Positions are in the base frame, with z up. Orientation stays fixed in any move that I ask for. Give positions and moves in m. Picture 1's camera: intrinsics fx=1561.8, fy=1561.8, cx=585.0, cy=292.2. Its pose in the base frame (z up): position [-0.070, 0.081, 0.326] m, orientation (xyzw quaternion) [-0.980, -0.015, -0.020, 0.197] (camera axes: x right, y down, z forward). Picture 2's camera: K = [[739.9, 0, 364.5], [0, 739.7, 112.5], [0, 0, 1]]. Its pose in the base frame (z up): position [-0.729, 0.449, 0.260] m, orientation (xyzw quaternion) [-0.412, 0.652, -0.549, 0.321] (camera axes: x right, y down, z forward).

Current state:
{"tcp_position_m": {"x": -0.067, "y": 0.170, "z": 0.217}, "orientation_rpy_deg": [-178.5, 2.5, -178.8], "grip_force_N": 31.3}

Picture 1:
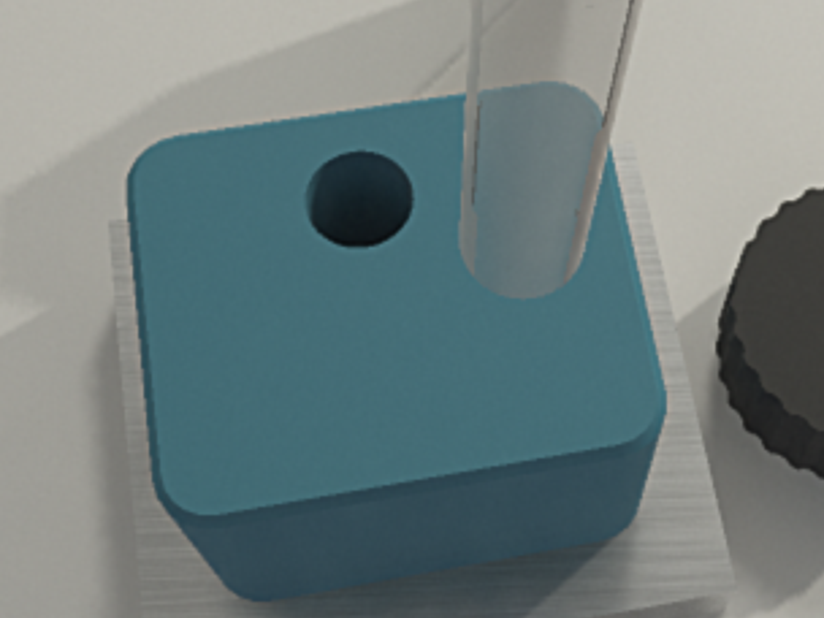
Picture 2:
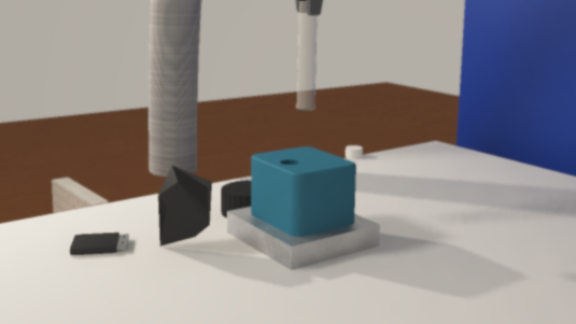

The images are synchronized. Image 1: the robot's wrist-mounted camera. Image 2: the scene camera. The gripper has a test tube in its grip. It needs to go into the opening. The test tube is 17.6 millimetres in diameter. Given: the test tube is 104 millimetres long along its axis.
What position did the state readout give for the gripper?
{"x": -0.067, "y": 0.170, "z": 0.217}
